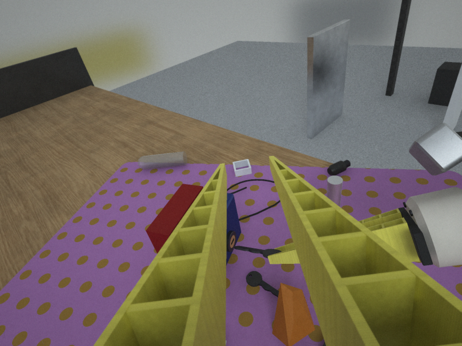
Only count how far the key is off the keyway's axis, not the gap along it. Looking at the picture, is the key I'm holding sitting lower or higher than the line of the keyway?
lower
